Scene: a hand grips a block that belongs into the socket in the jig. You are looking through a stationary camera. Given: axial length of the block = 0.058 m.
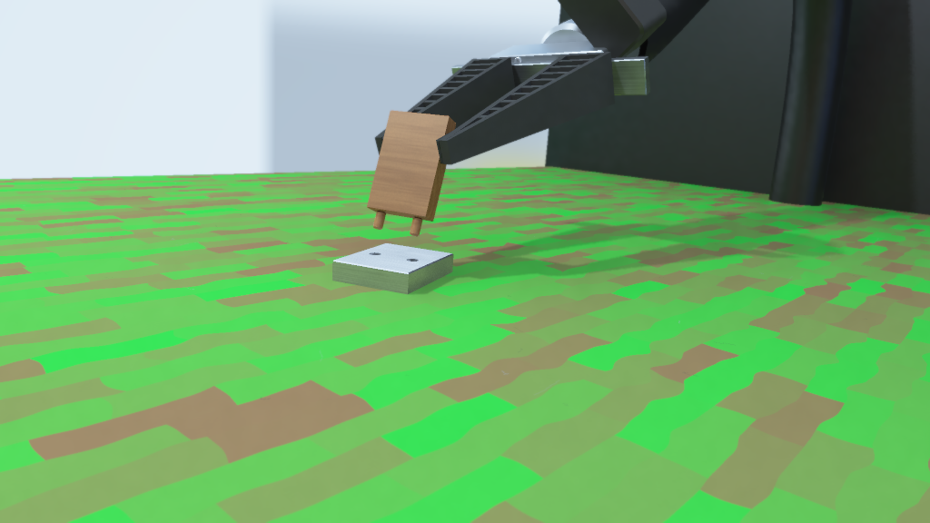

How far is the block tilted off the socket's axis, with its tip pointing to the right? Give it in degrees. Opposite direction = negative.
-11
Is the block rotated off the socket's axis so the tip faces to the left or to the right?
Left
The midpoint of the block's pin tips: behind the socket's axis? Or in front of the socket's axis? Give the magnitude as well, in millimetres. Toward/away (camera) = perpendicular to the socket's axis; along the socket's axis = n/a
Behind, 2.6 mm
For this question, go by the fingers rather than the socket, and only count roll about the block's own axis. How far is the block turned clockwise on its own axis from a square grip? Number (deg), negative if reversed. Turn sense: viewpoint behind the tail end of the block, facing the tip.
-15
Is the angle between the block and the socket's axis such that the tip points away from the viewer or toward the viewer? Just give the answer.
Toward
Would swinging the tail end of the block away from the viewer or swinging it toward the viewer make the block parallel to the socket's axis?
Toward
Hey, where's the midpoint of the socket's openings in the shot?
(393, 256)
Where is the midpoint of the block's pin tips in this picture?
(395, 232)
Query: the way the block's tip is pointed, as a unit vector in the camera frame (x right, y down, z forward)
[-0.22, 0.97, -0.09]
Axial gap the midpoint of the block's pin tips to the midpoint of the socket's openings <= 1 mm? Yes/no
No
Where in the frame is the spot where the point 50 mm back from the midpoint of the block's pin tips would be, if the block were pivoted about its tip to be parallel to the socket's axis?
(400, 125)
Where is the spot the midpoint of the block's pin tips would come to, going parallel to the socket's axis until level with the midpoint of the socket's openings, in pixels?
(394, 255)
